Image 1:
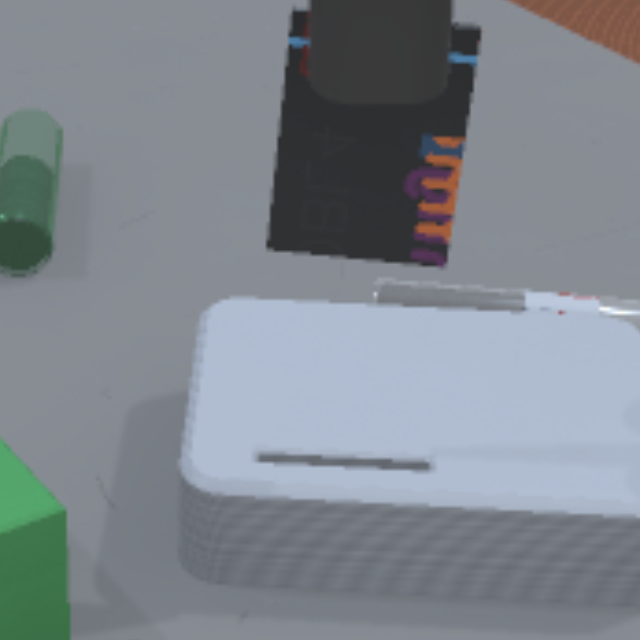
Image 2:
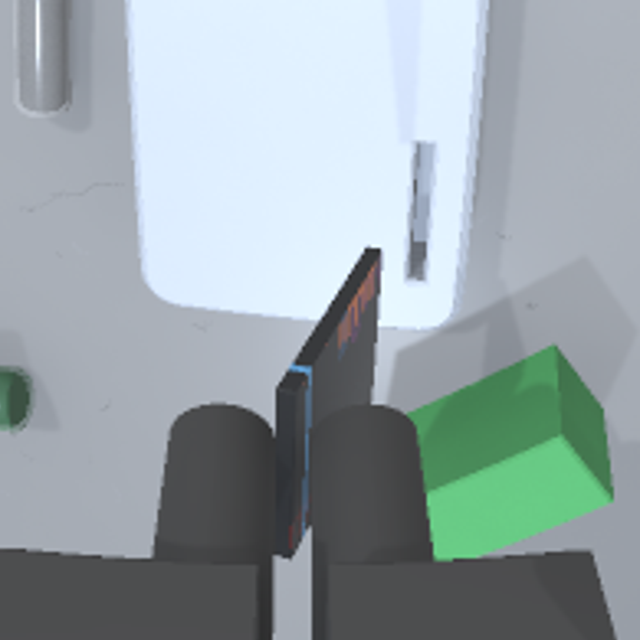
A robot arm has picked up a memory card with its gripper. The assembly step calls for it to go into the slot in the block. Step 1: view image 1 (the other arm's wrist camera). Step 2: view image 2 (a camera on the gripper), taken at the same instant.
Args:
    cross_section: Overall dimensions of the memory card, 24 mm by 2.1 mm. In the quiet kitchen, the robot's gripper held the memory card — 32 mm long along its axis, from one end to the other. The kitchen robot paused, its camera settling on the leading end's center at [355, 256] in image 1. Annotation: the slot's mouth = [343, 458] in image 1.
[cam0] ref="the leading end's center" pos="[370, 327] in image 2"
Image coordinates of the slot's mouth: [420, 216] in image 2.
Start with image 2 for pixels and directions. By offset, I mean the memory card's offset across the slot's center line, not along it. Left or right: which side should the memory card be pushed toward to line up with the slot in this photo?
right

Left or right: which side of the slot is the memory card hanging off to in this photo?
left

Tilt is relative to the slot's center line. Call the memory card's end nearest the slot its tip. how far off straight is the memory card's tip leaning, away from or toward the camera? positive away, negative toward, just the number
+2°

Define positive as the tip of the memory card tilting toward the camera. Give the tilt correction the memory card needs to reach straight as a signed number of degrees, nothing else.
2

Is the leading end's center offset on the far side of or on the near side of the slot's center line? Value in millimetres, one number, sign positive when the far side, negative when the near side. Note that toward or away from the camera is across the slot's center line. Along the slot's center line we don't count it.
0.7

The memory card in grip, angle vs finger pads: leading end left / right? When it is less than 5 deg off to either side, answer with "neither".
right

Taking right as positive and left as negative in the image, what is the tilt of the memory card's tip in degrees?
10°

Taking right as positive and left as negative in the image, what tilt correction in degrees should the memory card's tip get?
-10°
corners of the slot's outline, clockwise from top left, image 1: [257, 448], [430, 457], [431, 468], [256, 459]
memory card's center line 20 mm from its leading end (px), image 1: [374, 110]
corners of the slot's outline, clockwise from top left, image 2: [416, 144], [434, 145], [423, 282], [407, 281]
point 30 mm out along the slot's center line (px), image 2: [405, 329]
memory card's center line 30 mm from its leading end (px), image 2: [290, 469]
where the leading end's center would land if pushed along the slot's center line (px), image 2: [390, 216]
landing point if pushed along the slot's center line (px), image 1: [340, 439]
